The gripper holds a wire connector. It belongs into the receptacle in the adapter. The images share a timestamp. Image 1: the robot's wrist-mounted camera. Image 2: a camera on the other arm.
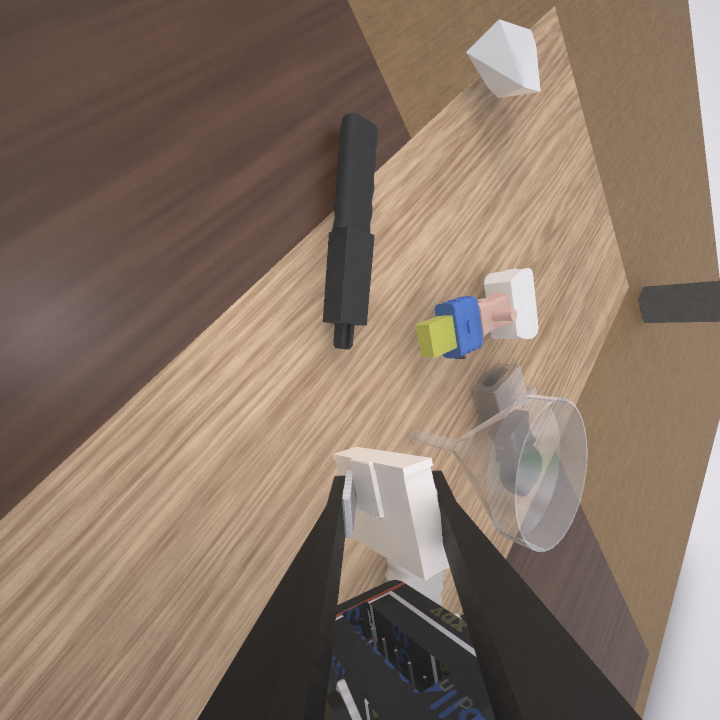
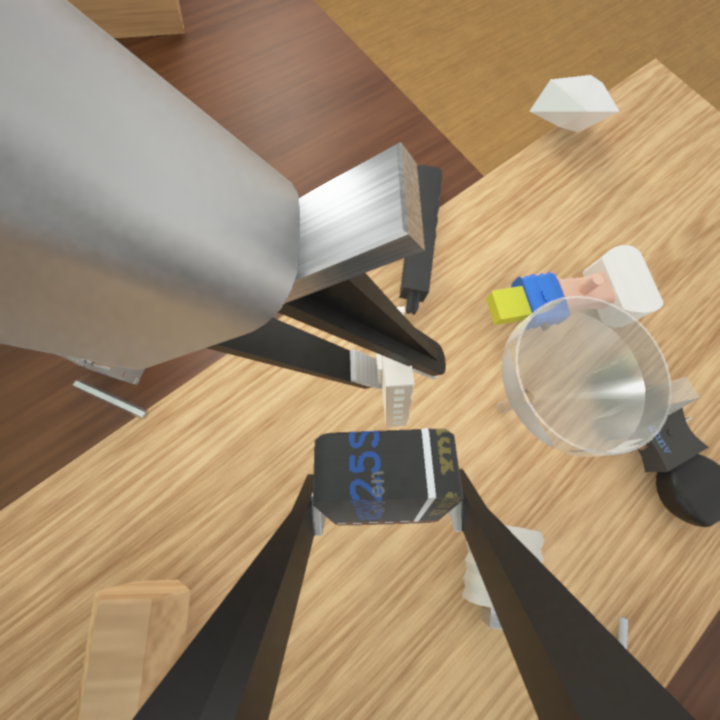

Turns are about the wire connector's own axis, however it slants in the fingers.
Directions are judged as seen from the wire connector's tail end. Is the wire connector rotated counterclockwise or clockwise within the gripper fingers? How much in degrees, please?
Counterclockwise, 31.5 degrees
